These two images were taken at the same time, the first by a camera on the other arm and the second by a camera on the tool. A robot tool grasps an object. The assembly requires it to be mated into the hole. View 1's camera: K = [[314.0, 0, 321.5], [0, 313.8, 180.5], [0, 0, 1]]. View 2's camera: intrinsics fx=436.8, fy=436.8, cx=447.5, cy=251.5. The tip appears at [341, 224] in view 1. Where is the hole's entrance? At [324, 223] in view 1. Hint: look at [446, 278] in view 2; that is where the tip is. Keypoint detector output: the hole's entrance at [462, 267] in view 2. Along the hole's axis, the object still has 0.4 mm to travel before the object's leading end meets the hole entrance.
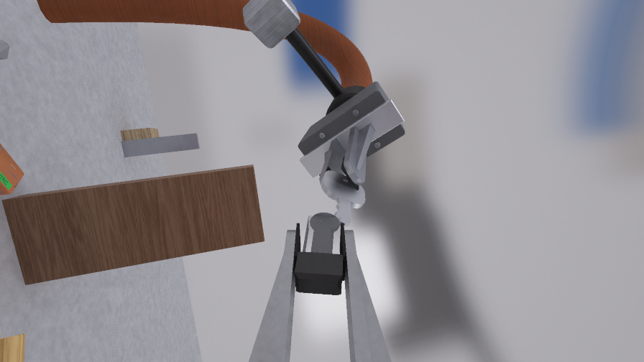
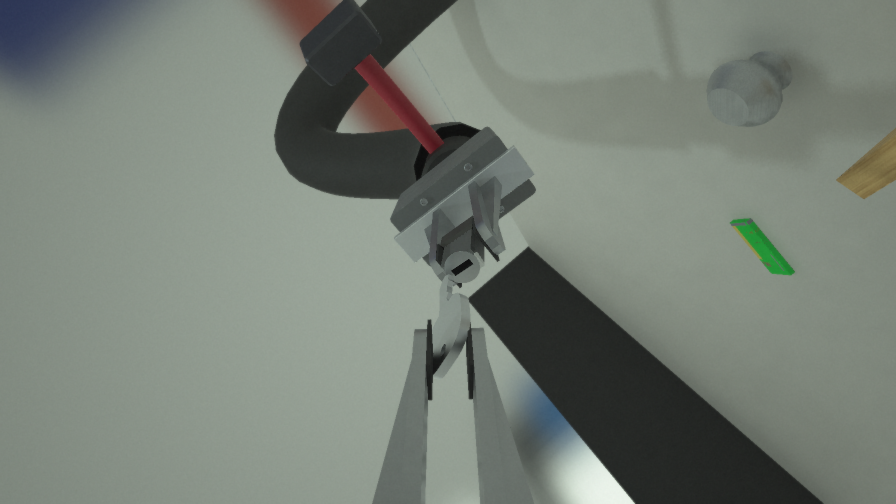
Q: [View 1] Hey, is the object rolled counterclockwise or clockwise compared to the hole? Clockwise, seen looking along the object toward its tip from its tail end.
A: Counterclockwise
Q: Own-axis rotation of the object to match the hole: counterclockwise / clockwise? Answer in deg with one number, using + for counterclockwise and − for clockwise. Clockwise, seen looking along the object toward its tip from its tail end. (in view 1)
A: -25
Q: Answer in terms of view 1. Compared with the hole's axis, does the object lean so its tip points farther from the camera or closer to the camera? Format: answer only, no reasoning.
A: Closer
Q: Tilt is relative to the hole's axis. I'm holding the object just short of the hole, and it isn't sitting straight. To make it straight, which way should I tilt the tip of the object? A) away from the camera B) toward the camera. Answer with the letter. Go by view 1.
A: A
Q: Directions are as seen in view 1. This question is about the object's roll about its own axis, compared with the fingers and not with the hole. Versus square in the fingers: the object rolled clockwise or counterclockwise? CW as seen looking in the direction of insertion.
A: Clockwise
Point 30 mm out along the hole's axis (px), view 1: [328, 186]
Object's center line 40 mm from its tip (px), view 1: [343, 184]
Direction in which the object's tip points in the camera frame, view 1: [-0.08, 0.48, -0.87]
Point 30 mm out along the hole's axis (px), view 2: [458, 305]
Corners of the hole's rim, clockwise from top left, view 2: [450, 270], [468, 258], [473, 264], [455, 276]
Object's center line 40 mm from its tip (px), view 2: [447, 346]
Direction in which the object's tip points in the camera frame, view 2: [-0.01, -0.50, 0.86]
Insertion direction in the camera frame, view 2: [0.07, -0.41, 0.91]
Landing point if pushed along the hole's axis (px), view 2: [446, 278]
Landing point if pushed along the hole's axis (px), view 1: [341, 225]
